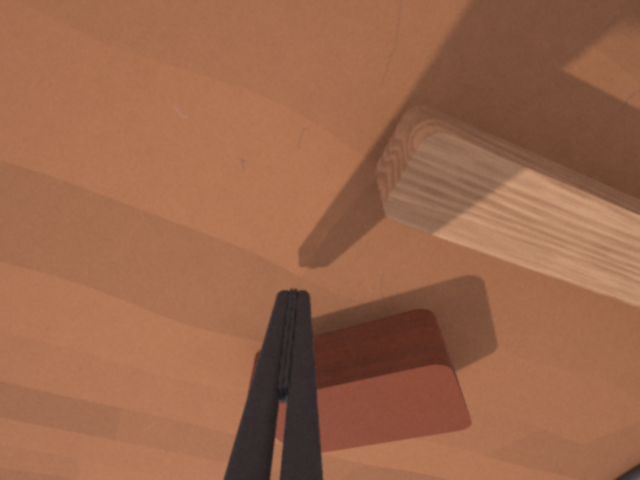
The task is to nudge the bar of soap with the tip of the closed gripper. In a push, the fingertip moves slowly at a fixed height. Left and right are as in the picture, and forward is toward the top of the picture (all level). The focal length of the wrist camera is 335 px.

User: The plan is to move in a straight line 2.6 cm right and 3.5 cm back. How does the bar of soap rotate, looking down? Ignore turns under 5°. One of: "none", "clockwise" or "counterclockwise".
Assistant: clockwise

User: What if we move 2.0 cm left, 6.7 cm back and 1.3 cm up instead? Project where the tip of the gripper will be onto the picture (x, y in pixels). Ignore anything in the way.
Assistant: (251, 430)

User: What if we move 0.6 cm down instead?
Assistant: (295, 283)

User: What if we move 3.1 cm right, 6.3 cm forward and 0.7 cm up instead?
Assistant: (442, 97)

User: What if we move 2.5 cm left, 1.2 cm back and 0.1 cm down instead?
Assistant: (225, 317)

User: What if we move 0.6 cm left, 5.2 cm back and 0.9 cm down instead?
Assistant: (289, 362)
